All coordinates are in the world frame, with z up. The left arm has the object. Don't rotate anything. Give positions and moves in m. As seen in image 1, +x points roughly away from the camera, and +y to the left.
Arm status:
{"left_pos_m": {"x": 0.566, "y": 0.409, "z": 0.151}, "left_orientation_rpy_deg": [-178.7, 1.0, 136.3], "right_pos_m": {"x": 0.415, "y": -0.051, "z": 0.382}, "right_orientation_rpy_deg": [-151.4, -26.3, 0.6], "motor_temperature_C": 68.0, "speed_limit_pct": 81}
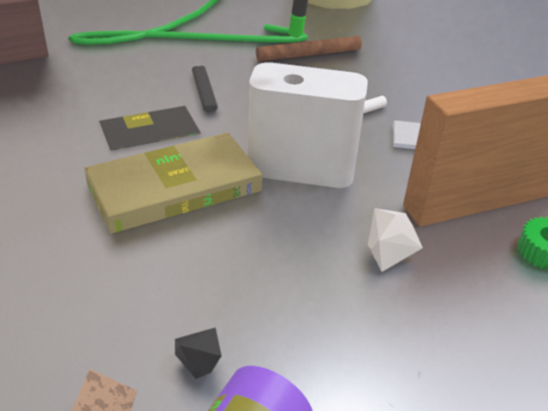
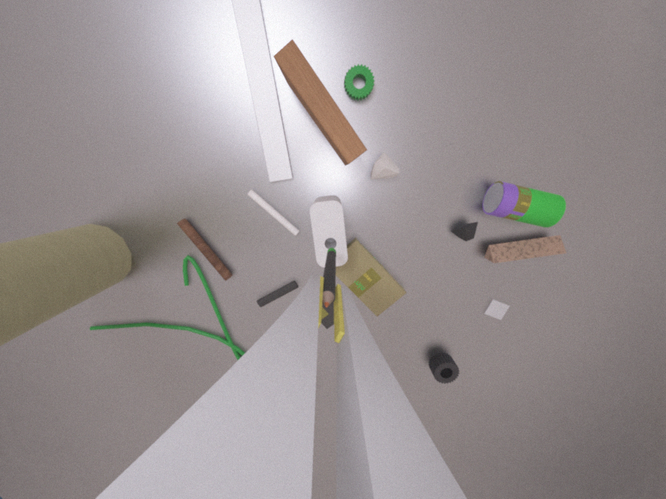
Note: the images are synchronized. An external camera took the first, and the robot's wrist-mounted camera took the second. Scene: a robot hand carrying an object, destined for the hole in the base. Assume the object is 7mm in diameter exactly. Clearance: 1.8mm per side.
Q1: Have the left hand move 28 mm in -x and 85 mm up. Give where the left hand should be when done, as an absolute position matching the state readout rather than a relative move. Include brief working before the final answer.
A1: Now at {"x": 0.566, "y": 0.409, "z": 0.151}
Move by {"x": -0.028, "y": 0.000, "z": 0.085}
x: 0.566 - 0.028 = 0.538
y: 0.409 + 0.000 = 0.409
z: 0.151 + 0.085 = 0.236
Answer: {"x": 0.538, "y": 0.409, "z": 0.236}
